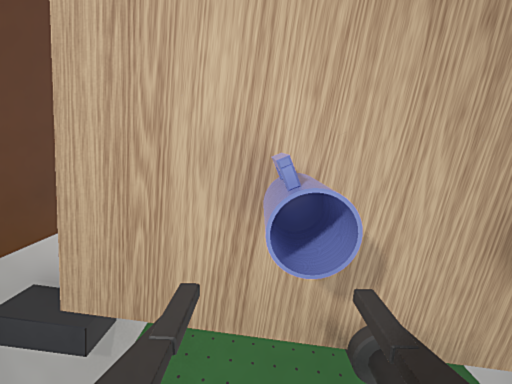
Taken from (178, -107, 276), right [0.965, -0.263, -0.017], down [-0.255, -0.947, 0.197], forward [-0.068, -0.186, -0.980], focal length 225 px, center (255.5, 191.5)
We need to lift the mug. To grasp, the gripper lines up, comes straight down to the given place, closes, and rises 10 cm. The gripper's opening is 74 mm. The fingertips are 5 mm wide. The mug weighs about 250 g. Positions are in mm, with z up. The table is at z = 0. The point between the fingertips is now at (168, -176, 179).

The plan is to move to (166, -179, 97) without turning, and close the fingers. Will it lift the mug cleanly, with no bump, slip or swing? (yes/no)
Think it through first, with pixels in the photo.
Open fingertips: (224, 232) and (311, 235)
Their height above the table: 97 mm
Way in: clear.
The fingers overlap it by 7 mm from their tips.
Width at the pads: 3 mm
Once gripped, the pads press on it head-on.
Weight: about 250 g
Center of mass: (298, 208), 36 mm horizontally from the middle of where it's gripped
The pads can hold that.
Answer: yes

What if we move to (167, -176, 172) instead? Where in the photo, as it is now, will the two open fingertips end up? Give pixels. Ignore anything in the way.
(201, 282) and (345, 287)

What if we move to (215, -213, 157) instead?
(302, 301) and (427, 306)

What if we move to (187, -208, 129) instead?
(256, 278) and (359, 281)

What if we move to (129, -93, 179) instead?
(54, 142) and (226, 146)
